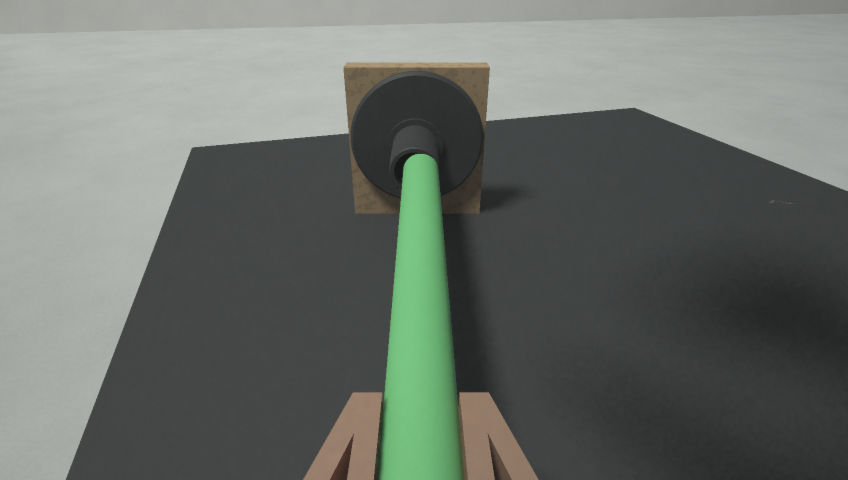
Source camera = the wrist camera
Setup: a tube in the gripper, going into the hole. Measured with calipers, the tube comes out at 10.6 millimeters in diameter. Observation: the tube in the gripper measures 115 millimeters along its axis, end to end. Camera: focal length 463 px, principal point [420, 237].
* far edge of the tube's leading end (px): [420, 186]
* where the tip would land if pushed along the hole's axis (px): [420, 167]
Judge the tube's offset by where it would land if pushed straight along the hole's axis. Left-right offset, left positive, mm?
-2.0 mm
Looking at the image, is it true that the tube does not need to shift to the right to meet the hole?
Yes
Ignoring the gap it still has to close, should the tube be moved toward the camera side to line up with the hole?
No
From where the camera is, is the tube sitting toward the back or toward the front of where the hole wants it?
front
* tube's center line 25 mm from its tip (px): [420, 208]
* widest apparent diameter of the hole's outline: 40 px
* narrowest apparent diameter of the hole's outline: 37 px
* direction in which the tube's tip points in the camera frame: [0.00, -0.51, 0.86]
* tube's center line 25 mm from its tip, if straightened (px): [420, 208]
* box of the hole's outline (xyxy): [394, 152, 434, 190]
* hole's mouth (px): [414, 171]
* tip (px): [420, 170]
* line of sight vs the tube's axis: 22.5°
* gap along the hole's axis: 2.2 mm
